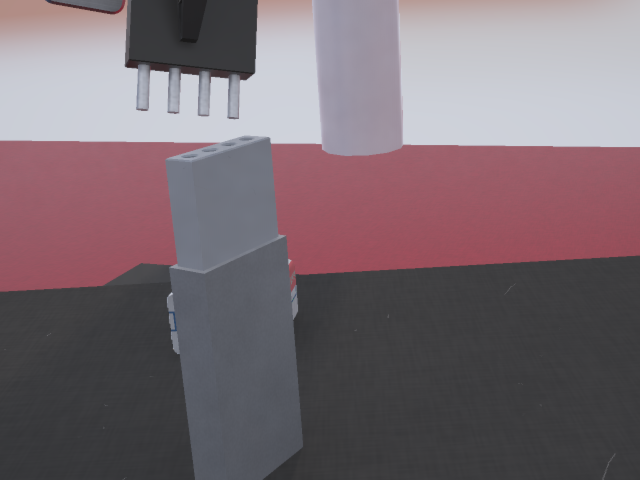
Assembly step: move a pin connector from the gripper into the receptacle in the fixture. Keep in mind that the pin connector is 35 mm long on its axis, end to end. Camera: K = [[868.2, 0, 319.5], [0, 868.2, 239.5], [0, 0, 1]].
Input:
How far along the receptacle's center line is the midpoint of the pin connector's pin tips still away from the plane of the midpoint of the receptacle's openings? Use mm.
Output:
10.9 mm

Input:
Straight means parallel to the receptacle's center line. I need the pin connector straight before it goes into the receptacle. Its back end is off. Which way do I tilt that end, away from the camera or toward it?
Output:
Toward the camera.

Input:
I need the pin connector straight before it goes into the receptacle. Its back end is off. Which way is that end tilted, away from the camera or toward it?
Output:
Away from the camera.

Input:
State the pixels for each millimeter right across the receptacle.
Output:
3.6

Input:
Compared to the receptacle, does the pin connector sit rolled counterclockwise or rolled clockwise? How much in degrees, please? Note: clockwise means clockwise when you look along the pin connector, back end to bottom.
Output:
Clockwise, 36 degrees

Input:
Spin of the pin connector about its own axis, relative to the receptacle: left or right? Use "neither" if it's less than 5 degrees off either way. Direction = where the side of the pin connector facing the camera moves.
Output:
Left

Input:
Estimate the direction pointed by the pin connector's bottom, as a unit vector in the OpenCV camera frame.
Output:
[-0.03, 1.00, -0.04]

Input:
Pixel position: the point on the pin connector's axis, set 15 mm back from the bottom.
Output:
(190, 57)

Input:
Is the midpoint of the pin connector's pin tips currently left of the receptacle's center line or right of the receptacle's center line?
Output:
Left

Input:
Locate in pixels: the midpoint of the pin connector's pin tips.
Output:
(188, 114)

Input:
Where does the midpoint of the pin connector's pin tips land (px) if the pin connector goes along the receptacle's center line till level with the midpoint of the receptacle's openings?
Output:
(192, 154)

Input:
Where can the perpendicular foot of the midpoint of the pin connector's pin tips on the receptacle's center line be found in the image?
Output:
(215, 107)

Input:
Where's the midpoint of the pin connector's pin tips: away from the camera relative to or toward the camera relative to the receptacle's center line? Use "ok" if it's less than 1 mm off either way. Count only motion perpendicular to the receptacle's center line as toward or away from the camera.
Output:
Toward

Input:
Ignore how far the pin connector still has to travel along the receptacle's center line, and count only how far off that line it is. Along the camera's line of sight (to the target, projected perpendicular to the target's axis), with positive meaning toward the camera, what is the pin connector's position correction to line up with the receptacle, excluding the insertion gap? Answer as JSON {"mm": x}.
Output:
{"mm": -7.2}

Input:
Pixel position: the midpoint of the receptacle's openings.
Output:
(219, 147)

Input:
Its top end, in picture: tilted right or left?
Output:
right

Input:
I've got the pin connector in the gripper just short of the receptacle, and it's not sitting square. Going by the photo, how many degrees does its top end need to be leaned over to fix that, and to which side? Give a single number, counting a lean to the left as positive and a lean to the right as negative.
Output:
8°
